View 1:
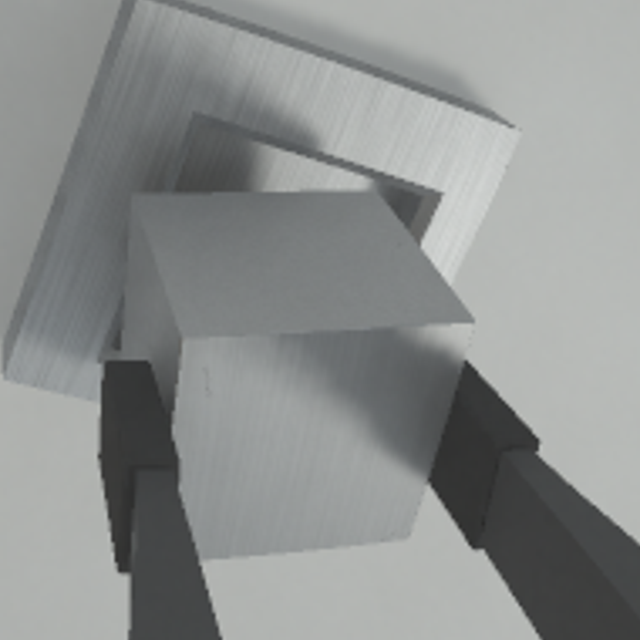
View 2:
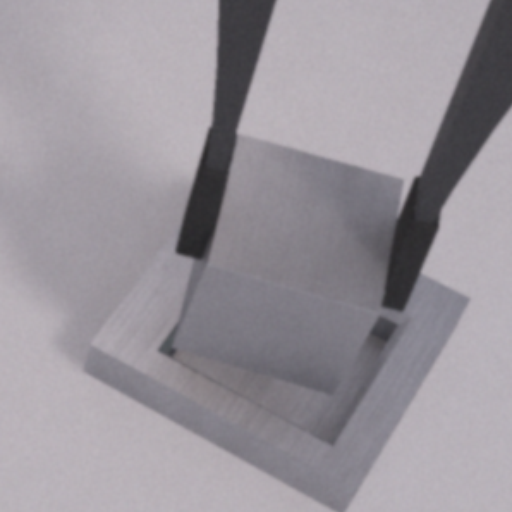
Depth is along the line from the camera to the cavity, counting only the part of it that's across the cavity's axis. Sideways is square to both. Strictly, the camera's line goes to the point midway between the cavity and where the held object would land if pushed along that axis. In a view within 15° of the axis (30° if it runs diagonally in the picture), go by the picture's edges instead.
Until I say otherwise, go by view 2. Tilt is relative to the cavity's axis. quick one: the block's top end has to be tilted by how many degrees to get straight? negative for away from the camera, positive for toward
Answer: -5°

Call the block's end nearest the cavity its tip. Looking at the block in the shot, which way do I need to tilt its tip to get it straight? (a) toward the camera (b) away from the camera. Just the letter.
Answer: a

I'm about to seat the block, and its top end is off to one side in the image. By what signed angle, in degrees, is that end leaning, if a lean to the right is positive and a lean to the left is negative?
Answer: 3°

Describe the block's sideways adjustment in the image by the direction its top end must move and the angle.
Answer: Left, 3°

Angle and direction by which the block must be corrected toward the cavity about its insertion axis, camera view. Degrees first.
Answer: 17° clockwise

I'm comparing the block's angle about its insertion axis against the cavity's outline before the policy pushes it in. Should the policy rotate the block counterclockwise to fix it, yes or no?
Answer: No.

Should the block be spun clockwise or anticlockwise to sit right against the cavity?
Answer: clockwise

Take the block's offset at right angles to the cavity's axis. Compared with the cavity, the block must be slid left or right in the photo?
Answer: Right

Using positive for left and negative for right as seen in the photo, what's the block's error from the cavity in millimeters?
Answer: +6.2 mm
